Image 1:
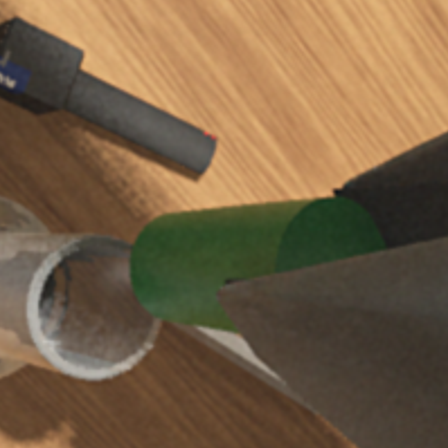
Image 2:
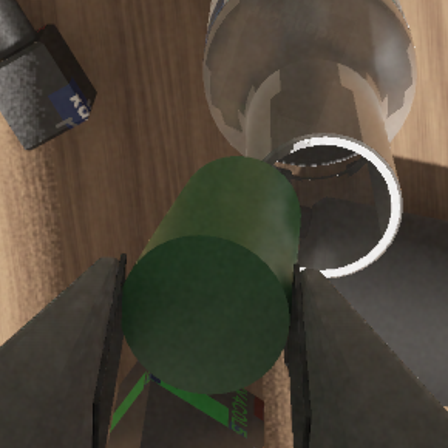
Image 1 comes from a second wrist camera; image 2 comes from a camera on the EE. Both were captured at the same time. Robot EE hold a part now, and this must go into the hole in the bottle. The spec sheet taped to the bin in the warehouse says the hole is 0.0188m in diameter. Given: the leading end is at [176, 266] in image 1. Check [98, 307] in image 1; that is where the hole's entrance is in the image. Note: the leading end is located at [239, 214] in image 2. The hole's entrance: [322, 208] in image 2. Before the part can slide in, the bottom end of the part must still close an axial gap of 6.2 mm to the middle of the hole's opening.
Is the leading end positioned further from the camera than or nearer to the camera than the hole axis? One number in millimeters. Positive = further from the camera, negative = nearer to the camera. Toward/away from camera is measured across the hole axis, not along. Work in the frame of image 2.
-1.9
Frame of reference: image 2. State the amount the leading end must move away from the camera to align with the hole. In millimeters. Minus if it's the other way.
1.9
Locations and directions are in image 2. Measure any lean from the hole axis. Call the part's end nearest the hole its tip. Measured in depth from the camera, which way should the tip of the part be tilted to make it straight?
Toward the camera
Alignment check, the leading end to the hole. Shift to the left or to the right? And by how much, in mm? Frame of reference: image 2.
11.4 mm right
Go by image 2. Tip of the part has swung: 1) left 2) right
2
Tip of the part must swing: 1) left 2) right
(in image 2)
1
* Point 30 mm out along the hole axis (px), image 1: [193, 321]
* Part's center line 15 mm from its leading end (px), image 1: [237, 268]
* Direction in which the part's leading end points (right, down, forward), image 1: [-0.65, -0.01, 0.76]
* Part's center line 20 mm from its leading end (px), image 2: [220, 267]
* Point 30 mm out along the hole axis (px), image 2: [332, 304]
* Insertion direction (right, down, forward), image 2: [0.09, -0.34, 0.93]
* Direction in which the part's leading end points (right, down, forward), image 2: [0.19, -0.28, 0.94]
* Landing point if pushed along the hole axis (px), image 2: [240, 197]
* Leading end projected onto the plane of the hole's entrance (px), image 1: [158, 265]
